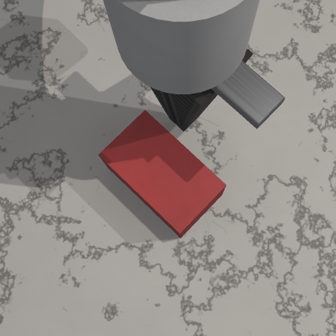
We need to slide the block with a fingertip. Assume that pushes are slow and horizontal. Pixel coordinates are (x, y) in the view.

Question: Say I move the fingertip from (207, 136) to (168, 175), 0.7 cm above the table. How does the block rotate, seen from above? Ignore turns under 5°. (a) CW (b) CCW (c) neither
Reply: c
